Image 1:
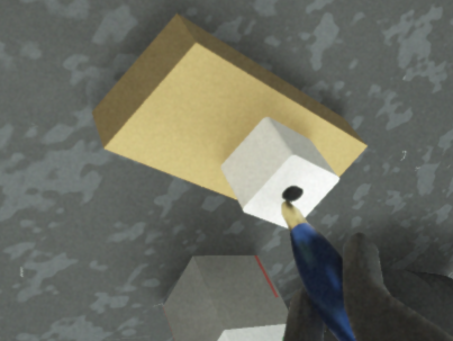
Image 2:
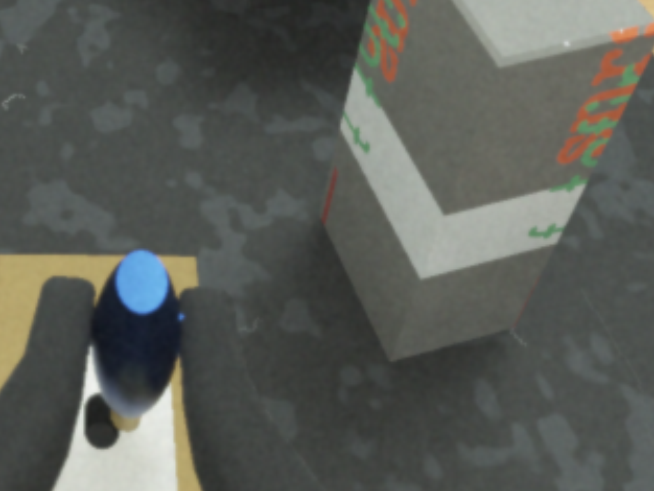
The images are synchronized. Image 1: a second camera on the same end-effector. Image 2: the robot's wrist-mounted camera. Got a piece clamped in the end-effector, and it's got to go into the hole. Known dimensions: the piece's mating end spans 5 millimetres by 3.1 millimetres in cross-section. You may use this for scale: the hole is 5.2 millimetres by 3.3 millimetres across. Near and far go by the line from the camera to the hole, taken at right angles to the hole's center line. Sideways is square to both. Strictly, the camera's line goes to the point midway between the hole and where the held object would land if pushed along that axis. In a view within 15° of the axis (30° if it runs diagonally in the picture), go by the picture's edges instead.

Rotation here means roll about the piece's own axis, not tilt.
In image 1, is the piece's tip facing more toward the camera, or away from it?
Away

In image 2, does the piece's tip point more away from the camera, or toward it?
Away
